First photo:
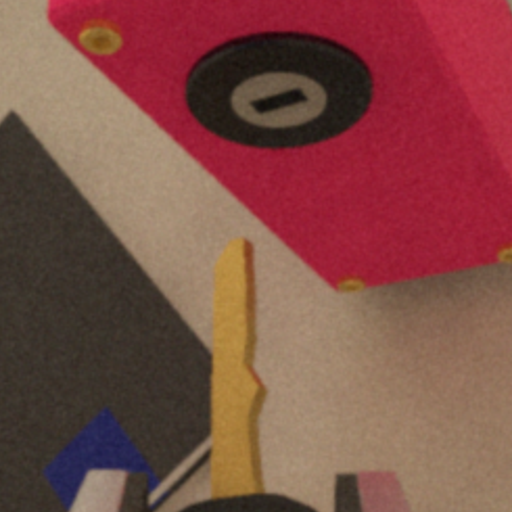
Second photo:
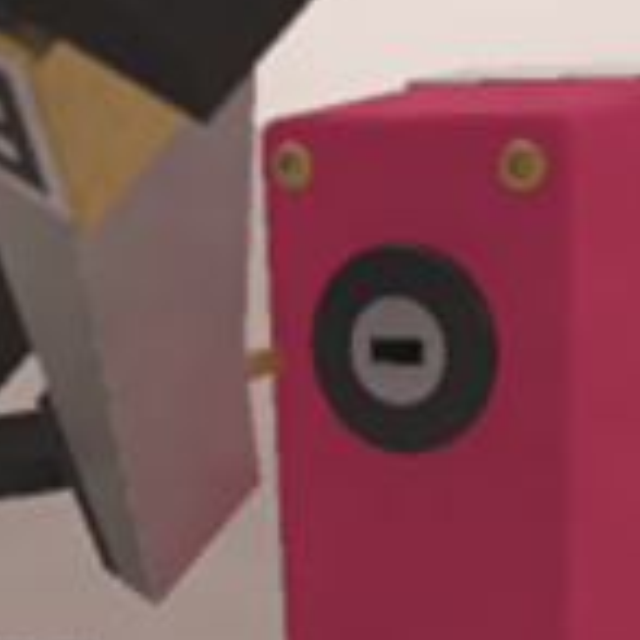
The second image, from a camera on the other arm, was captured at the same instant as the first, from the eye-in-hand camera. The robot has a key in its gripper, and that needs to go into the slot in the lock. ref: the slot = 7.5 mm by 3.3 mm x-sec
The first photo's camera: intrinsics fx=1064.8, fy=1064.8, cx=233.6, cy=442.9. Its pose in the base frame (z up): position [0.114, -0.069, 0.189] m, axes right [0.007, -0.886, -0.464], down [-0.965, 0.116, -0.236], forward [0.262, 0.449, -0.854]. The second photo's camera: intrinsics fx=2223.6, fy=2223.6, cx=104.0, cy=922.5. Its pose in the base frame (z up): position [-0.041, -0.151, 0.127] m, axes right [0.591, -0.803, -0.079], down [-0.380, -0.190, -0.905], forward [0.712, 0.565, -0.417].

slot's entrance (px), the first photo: [278, 100]
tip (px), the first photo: [241, 242]
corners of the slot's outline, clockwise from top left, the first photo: [248, 101], [299, 87], [309, 99], [259, 114]
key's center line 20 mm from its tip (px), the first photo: [240, 392]
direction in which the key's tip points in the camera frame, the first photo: [0.01, -0.96, 0.26]
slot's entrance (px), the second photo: [397, 351]
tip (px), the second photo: [274, 358]
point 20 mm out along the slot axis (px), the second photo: [309, 385]
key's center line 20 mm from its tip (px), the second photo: [174, 395]
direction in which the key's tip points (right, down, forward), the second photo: [0.59, -0.38, 0.71]
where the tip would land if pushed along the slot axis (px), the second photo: [368, 323]
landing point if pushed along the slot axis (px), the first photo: [242, 96]
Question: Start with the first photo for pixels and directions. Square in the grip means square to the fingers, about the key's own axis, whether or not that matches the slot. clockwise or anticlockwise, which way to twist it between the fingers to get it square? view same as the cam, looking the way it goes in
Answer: clockwise
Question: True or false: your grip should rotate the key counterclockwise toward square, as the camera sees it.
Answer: False
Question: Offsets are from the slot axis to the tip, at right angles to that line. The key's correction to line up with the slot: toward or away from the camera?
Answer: Away
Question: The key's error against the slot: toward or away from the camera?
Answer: Toward
